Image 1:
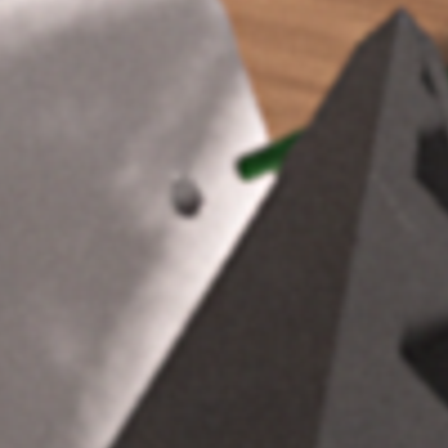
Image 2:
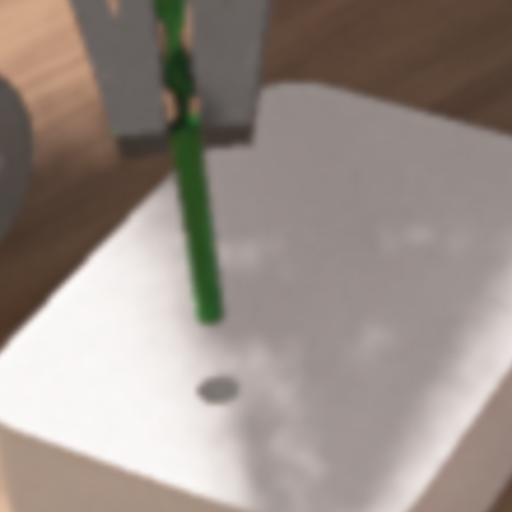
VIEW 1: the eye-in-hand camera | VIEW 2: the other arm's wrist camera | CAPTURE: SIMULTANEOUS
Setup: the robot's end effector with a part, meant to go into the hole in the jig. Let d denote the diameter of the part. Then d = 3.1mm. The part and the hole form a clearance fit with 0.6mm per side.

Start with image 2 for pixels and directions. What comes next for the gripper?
It's lined up and straight, so guide it straight in.
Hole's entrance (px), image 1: (187, 197)
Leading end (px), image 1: (244, 169)
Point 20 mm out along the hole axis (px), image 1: (305, 145)
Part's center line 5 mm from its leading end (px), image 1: (274, 156)
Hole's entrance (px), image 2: (218, 389)
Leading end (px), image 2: (210, 317)
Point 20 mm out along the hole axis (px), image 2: (197, 236)
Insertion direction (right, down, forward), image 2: [0.05, 0.78, 0.62]
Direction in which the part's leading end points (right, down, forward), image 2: [0.05, 0.78, 0.62]
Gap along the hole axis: 9.9 mm
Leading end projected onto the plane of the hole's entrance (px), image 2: (219, 391)
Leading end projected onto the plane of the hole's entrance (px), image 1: (187, 194)
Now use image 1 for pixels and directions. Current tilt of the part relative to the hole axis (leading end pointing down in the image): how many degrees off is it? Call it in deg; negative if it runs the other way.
0
